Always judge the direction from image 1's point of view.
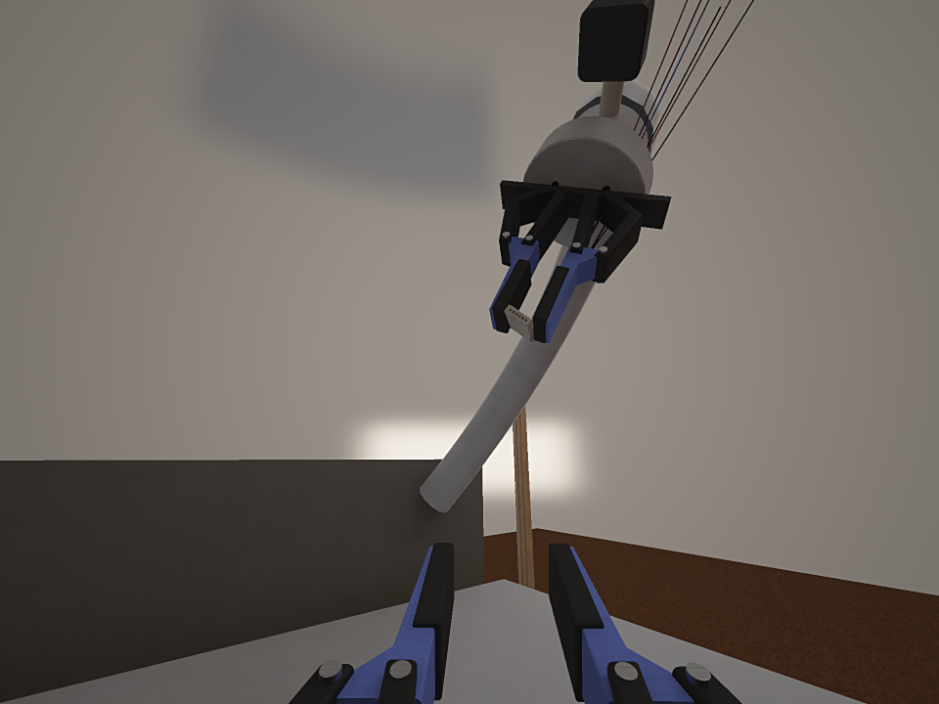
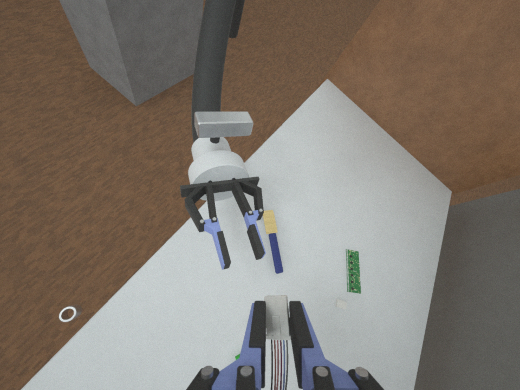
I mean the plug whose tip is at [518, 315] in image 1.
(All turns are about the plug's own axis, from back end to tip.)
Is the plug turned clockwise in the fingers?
Yes
